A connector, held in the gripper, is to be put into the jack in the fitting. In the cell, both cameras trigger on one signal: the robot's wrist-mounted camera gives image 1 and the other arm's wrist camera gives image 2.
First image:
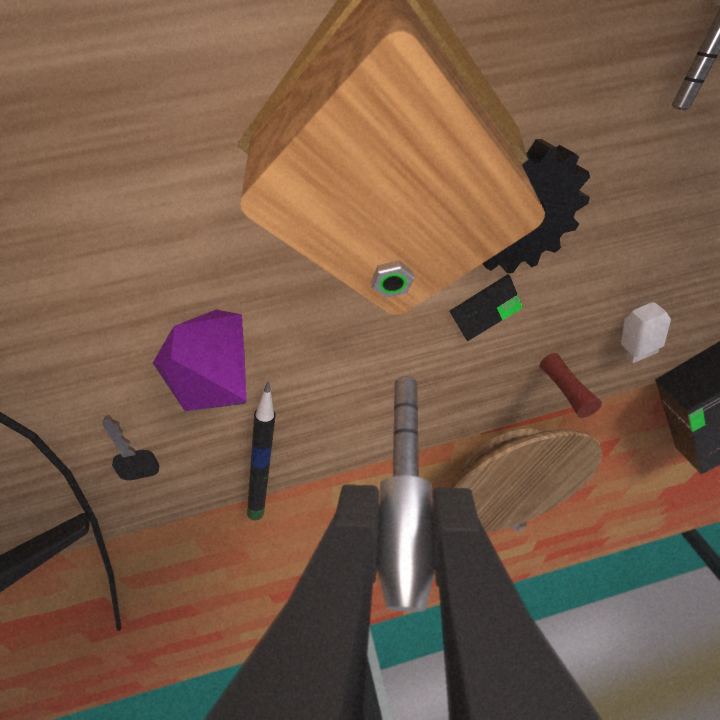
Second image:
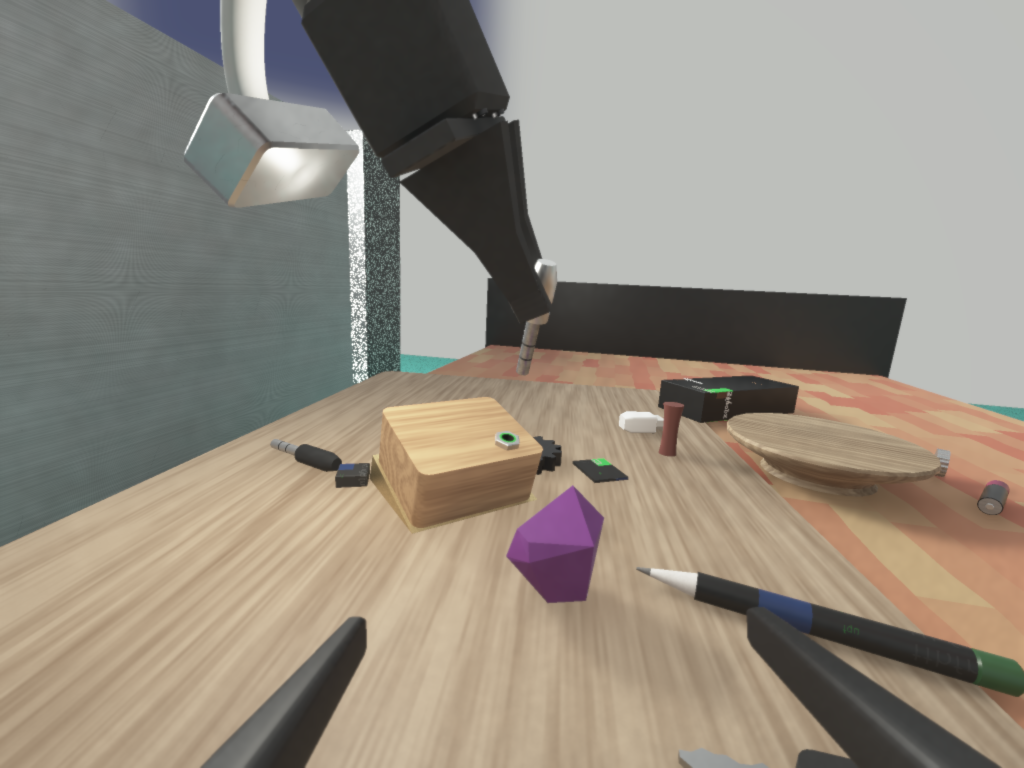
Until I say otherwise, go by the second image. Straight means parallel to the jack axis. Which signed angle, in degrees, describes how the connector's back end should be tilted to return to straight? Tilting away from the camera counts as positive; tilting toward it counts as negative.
+7°
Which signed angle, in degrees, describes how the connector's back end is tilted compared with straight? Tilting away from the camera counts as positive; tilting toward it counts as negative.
-7°
